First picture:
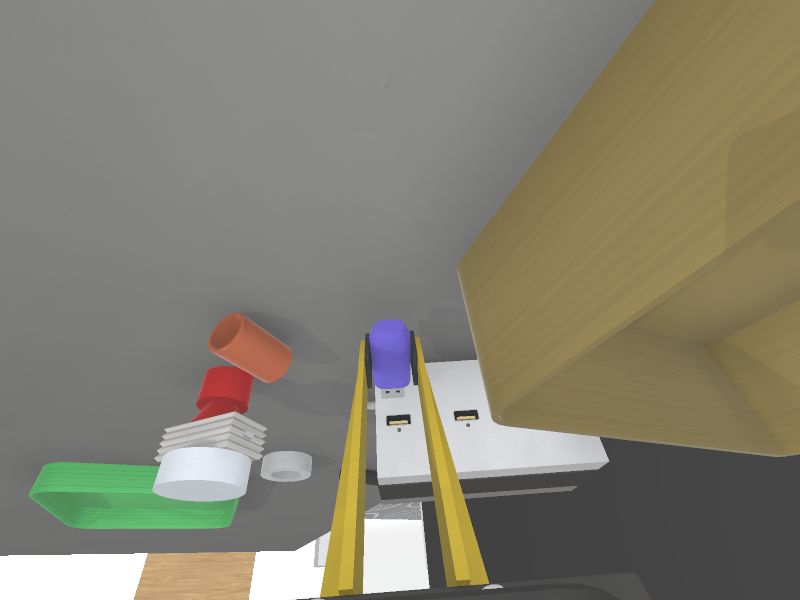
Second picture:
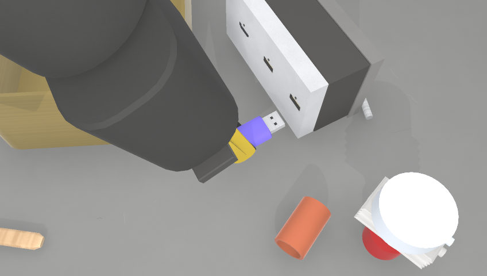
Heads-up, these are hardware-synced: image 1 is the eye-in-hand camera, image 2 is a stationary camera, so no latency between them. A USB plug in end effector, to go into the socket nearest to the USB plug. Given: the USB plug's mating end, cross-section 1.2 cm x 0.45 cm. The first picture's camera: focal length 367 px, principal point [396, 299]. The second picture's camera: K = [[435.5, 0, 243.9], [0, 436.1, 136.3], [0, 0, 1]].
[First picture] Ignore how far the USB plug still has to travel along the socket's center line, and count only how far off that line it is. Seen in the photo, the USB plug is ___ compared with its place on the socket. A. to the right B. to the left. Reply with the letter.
B

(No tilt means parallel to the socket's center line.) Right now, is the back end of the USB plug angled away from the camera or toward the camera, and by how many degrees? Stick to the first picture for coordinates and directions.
Away from the camera, 8 degrees

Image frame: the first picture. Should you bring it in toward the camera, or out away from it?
In toward the camera

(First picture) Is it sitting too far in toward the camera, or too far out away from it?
Too far out away from it
